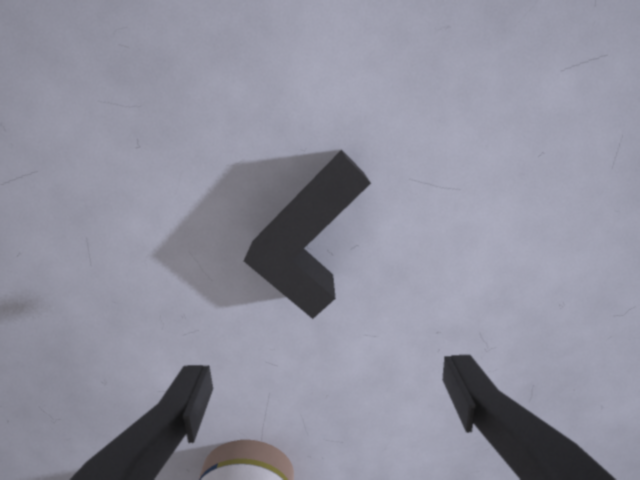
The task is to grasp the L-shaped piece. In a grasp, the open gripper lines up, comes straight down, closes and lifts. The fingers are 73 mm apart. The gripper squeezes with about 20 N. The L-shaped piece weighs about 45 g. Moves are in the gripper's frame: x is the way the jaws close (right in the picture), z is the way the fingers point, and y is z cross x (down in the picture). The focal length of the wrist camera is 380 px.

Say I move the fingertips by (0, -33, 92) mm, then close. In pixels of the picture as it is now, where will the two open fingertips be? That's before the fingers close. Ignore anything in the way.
(248, 202) and (390, 196)

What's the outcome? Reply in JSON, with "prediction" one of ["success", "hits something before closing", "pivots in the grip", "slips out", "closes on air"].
{"prediction": "success"}

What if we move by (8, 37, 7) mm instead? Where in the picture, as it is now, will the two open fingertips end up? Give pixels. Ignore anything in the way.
(251, 444) and (450, 437)

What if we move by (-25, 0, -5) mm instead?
(127, 389) and (366, 380)
